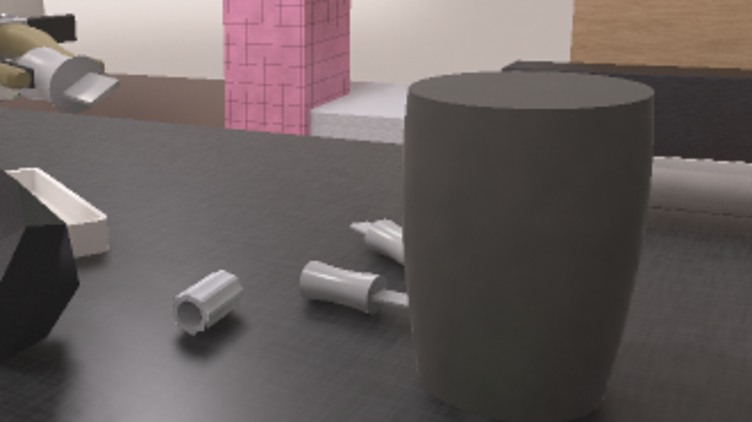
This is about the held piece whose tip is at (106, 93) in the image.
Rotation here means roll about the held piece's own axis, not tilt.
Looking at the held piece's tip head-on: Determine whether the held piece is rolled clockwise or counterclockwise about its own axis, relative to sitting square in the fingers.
Counterclockwise
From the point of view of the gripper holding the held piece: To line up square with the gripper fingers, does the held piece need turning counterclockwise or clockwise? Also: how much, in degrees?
Counterclockwise, 30.1°
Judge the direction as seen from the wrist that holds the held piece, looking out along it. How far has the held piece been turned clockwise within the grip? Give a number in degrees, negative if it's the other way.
30.1
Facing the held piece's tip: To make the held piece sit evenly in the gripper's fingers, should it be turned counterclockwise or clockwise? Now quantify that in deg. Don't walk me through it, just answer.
Clockwise, 30.1°
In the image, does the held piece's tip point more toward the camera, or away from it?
Toward
